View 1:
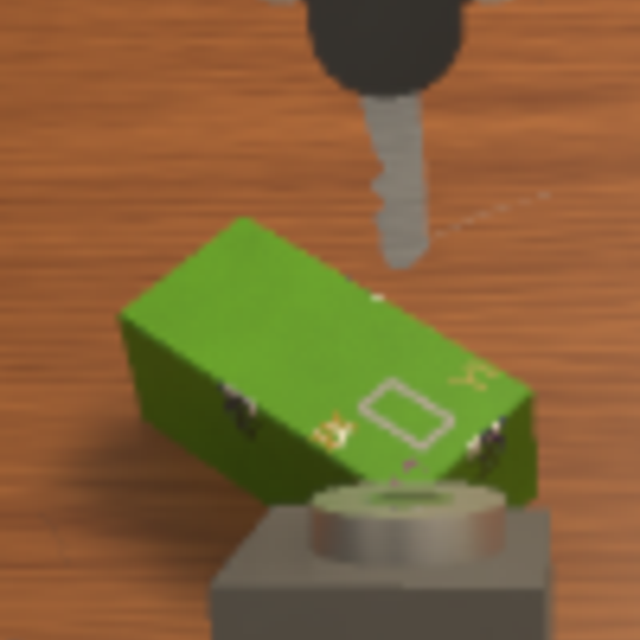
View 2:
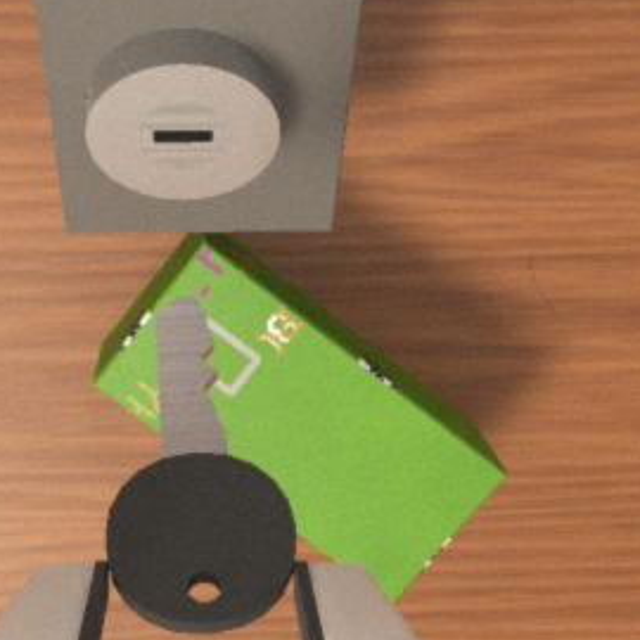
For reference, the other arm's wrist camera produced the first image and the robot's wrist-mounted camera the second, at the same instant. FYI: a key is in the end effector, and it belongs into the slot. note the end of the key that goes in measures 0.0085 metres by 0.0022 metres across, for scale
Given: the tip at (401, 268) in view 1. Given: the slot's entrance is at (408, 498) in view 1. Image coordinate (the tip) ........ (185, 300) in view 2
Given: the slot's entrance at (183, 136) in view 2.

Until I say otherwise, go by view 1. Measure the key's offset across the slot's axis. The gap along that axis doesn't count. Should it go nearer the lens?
No
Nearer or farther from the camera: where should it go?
farther
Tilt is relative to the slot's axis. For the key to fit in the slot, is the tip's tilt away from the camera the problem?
Yes
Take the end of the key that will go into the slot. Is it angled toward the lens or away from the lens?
Away from the lens
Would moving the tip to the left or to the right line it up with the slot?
Right
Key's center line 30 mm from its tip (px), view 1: (389, 66)
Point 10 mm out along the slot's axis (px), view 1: (407, 434)
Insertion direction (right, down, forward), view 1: [0.01, 0.99, 0.12]
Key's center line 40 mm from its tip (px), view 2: (202, 564)
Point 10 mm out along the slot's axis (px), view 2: (183, 185)
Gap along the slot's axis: 36.1 mm
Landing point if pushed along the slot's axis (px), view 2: (183, 107)
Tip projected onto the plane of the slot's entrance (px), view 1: (404, 506)
